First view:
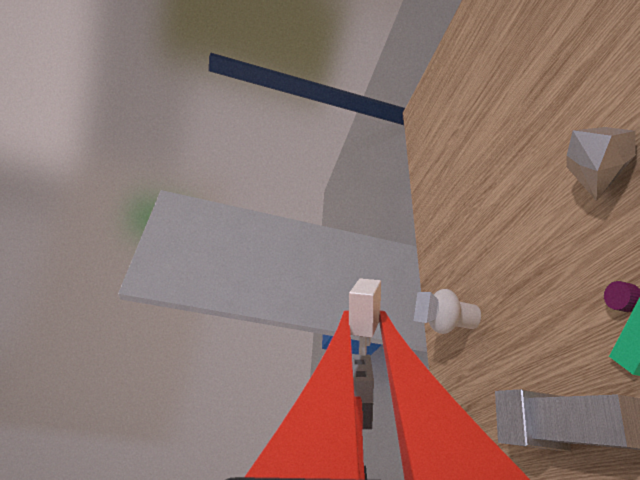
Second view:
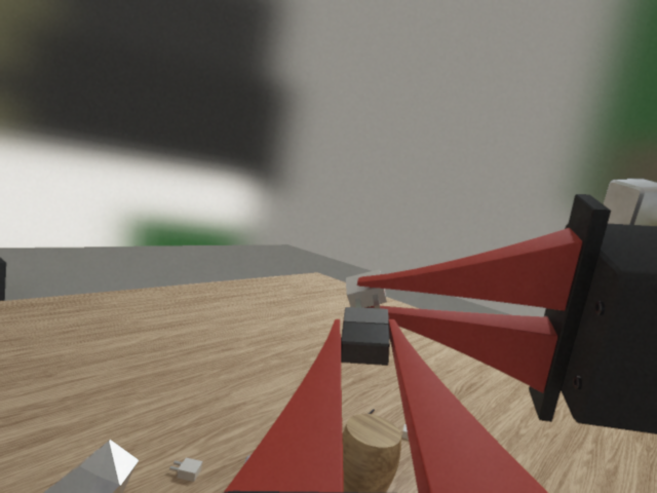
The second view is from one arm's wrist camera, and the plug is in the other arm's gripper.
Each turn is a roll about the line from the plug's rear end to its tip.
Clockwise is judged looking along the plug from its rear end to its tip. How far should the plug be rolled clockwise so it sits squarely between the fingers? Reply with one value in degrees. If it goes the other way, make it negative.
-16
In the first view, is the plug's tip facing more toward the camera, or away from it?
Away
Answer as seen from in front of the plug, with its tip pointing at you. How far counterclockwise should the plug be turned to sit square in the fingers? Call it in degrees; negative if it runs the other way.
-16
